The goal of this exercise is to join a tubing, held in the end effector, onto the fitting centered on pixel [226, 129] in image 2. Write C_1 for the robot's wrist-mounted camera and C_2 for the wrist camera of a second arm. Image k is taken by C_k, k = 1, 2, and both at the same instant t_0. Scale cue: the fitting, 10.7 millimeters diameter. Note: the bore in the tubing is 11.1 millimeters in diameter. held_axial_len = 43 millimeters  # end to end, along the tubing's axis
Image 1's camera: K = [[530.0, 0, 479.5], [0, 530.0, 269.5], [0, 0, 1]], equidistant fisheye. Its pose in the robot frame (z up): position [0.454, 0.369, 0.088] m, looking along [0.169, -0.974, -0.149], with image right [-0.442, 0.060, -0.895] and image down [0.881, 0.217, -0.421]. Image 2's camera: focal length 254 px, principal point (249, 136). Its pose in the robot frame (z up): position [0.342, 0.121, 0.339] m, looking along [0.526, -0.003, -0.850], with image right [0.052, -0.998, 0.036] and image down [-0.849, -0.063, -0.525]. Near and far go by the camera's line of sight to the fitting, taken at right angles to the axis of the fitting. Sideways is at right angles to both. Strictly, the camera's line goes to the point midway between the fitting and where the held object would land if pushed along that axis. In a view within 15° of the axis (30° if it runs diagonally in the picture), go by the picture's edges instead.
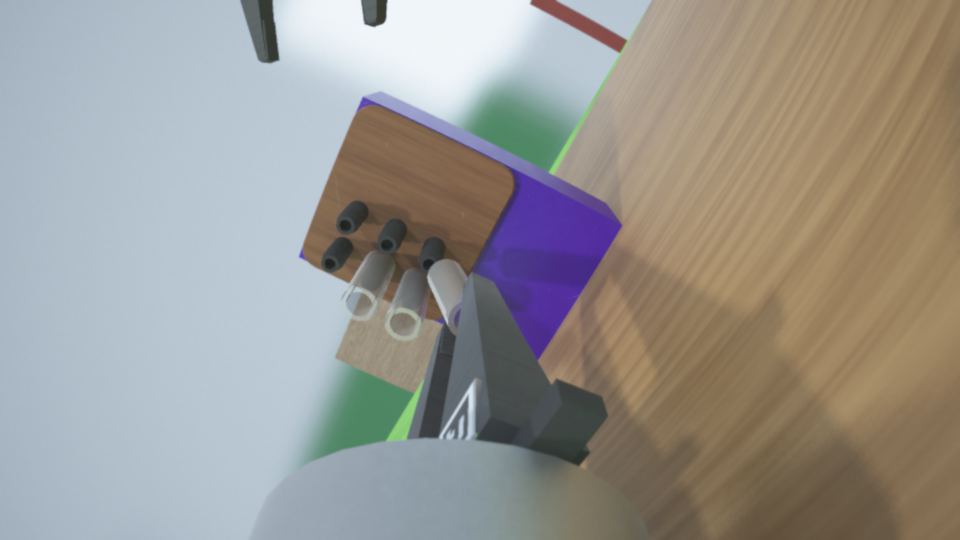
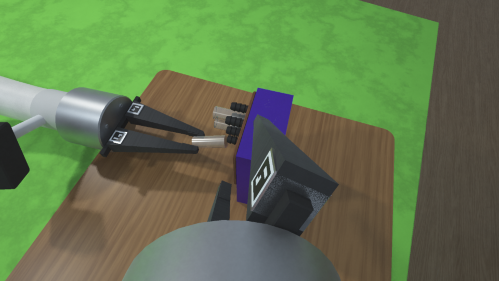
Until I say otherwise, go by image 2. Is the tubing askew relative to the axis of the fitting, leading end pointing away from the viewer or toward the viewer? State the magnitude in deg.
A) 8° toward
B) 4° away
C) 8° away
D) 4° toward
A
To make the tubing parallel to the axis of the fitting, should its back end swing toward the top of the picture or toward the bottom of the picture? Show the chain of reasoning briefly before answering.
Leading end at (226, 141)
30 mm back along its center line: (203, 142)
If it were straight, that would be at (203, 135)
The difference has a component of 5.9 px toward the bottom of the picture
At about 0.79 px/mm, that's 5.9 / 0.79 = 7.5 mm
Its back end leans asin(7.5 / 30) = 14° that way, so its leading end points toward the top of the picture
=> up
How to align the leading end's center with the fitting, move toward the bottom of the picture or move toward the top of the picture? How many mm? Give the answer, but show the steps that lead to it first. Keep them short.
Leading end at (226, 141), fitting at (226, 129)
Gap along the axis ≈ 2.2 mm
Pushed straight on, it lands at (227, 141)
Its miss has a component of 11.5 px toward the bottom of the picture
Scale that way ≈ 0.84 px/mm
Offset = 11.5 / 0.84 = 13.7 mm
=> 13.7 mm up
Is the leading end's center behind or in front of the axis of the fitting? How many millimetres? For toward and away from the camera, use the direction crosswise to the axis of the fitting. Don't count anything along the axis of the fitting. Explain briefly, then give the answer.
Image 2: leading end at (226, 141), fitting at (226, 129)
Image 1: leading end at (445, 275), fitting at (387, 245)
Let g be the gap along the axis, d the offset away from image 2's camera, and s the offset downward in image 2
s ≈ 13.7 mm
In image 2 it looks -2.4 mm out along the axis: 0.98 g - 0.19 d = -2.4
In image 1 it looks 28.0 mm across the axis (right is positive): 0.9 d + 0.44 s = 28.0
Solving: g = 2.3 mm, d = 24.4 mm
=> 24.4 mm behind
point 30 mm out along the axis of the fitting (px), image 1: (372, 272)
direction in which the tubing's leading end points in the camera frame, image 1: [-0.26, -0.35, 0.90]
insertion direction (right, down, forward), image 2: [0.97, 0.23, -0.10]
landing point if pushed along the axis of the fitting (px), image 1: (445, 273)
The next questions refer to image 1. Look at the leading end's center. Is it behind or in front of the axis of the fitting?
behind
